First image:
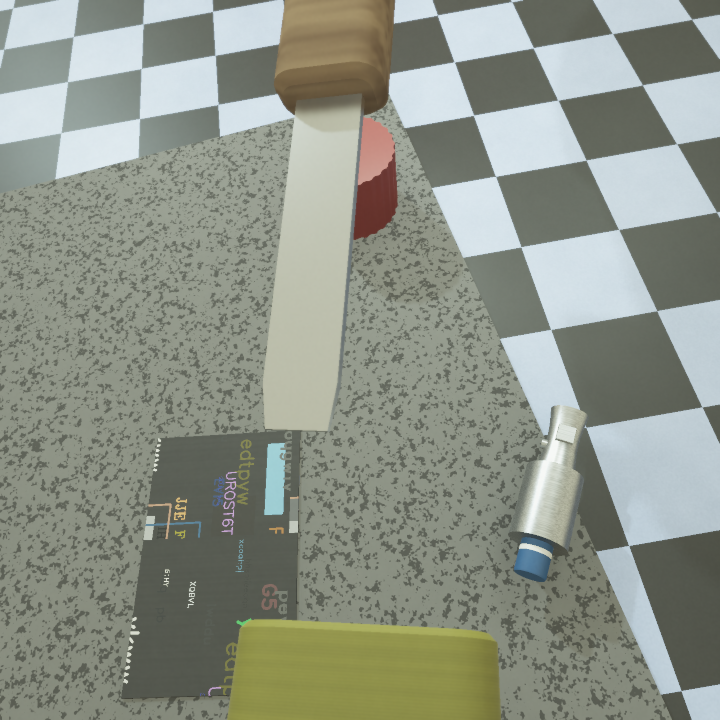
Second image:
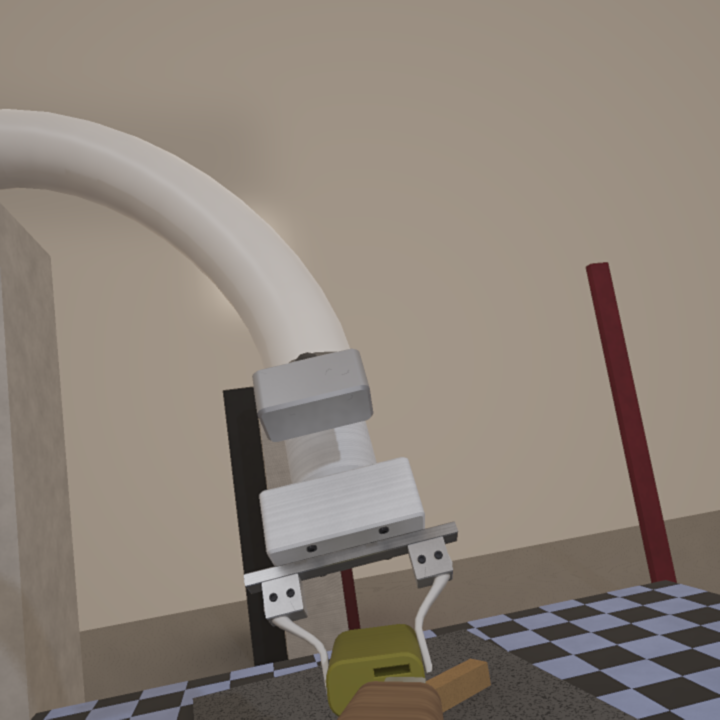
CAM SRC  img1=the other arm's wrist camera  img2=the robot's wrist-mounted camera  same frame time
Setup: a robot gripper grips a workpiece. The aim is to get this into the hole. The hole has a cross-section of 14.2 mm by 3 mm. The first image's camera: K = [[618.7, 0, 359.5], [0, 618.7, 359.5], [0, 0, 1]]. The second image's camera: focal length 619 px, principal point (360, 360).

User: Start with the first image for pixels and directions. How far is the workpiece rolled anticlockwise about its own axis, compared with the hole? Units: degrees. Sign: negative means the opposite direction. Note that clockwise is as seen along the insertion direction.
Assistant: -7
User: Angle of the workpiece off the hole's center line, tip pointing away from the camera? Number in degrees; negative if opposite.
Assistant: 13
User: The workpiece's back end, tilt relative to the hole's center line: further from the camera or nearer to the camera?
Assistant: nearer
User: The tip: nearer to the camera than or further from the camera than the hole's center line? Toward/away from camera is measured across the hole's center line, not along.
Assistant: nearer
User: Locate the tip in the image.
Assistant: (296, 430)
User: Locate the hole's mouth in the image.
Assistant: (320, 625)
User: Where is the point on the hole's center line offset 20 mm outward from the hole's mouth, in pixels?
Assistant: (331, 497)
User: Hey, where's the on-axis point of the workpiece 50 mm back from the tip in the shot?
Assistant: (323, 168)
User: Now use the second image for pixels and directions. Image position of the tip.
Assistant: (406, 678)
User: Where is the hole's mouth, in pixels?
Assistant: (391, 671)
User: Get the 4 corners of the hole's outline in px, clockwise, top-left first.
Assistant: (373, 669), (409, 664), (410, 672), (374, 677)
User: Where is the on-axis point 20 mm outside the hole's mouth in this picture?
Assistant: (392, 690)
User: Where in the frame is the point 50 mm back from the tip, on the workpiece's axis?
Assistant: (400, 702)
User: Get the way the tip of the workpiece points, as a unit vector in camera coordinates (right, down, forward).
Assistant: [0.10, 0.35, 0.93]
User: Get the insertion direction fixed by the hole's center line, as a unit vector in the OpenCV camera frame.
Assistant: [0.03, 0.14, 0.99]
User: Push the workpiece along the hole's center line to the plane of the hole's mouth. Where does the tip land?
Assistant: (403, 651)
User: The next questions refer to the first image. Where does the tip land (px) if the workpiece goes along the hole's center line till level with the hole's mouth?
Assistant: (275, 618)
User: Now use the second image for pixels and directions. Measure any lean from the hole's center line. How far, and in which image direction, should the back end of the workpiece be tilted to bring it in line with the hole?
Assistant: 3° to the right
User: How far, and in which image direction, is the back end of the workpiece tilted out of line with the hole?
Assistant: 3° to the left
